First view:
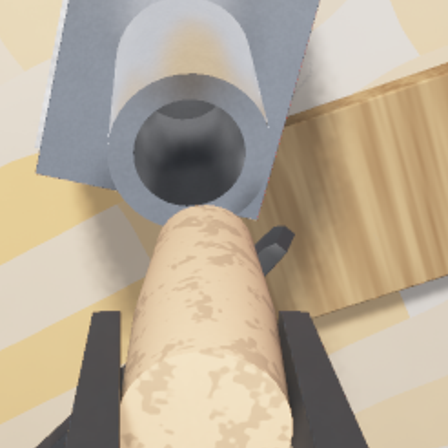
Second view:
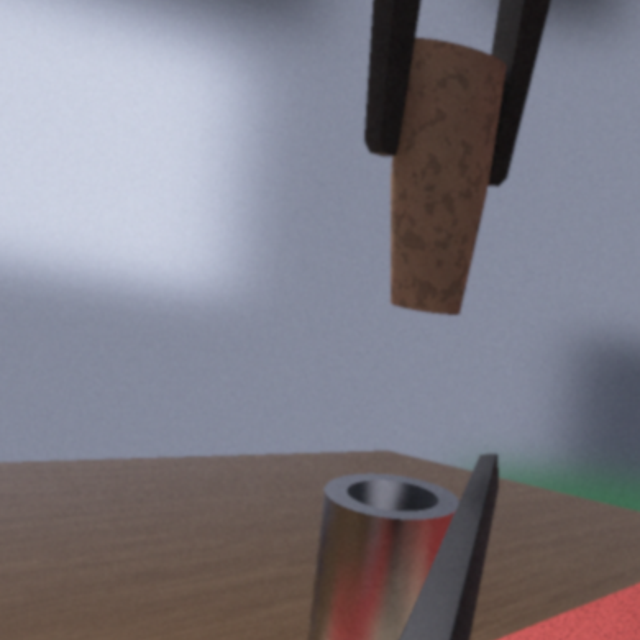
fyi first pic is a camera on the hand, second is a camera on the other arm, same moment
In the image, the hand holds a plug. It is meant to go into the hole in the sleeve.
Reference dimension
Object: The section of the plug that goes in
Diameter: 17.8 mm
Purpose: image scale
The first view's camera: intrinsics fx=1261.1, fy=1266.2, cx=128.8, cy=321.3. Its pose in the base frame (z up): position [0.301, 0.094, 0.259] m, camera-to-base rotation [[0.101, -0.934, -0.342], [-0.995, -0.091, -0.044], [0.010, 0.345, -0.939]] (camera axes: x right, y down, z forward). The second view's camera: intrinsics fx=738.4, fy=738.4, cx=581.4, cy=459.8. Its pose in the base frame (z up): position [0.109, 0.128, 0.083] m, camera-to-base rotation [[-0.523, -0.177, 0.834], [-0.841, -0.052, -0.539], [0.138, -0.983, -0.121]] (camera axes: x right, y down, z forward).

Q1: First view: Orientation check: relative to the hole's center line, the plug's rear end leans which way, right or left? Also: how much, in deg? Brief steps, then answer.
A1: Tip at (204,250)
30 mm back along its center line: (204,357)
If it were straight, that would be at (213,356)
The difference has a component of 9.1 px left
At about 8.49 px/mm, that's 9.1 / 8.49 = 1.1 mm
Its rear end leans asin(1.1 / 30) = 2° that way, so its tip points right
Answer: left, 2 deg

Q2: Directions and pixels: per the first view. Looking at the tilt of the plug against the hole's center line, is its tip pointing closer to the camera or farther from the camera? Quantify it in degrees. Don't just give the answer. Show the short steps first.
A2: If it were straight, the plug would be seen about 25° from end-on
It's seen about 25° from end-on
Its rear end leans 25 - 25 = 0°
Answer: 0 deg

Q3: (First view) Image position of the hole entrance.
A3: (189,153)

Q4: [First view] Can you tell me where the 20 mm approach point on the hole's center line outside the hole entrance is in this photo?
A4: (192,199)

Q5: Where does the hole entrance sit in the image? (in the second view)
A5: (393,494)

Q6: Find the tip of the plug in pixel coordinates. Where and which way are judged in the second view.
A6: (425,308)

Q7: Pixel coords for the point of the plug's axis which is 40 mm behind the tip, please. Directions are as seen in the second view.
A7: (450,87)

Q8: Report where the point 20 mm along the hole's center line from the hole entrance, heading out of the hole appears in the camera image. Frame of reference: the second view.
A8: (407,401)

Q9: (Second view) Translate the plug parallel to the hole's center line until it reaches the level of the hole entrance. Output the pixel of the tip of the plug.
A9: (398,494)

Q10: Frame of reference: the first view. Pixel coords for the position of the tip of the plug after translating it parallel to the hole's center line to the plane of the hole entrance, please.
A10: (196,152)
